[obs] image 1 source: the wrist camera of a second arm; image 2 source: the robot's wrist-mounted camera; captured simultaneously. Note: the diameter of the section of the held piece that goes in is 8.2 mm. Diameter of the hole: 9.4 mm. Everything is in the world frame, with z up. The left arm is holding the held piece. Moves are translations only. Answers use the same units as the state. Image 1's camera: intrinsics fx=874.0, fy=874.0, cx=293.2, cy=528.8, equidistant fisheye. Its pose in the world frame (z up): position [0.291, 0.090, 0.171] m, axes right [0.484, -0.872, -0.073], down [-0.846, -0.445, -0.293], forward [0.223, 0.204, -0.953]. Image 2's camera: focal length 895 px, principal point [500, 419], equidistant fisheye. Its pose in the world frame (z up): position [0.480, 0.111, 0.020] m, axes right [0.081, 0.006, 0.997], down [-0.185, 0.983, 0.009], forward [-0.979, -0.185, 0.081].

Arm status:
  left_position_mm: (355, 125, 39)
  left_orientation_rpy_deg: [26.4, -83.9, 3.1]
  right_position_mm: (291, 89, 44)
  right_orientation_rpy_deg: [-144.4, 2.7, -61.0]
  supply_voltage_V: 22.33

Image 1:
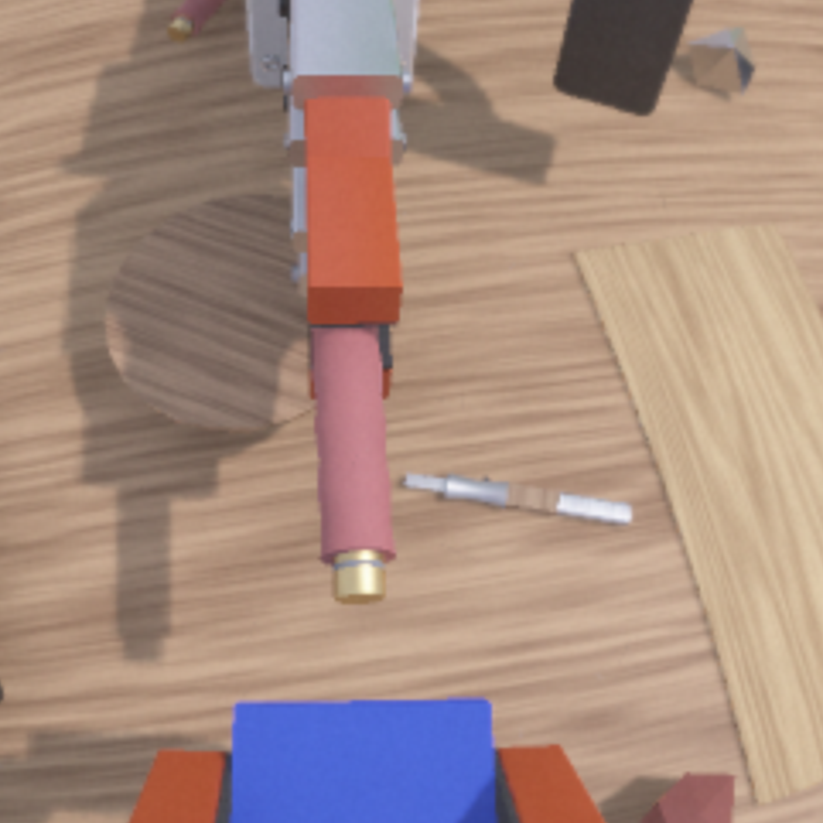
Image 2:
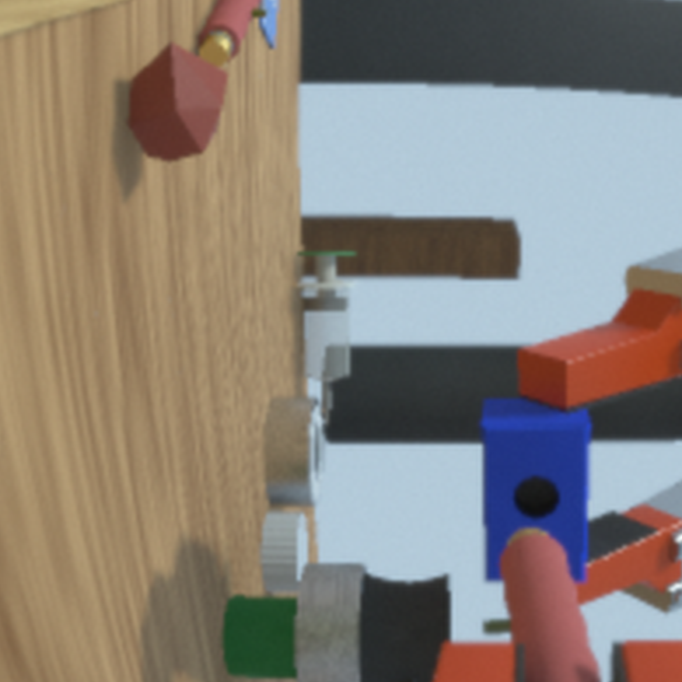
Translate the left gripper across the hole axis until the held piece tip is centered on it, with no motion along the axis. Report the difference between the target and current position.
(1, -2, 2)
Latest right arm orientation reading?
[-144.4, 2.7, -61.0]
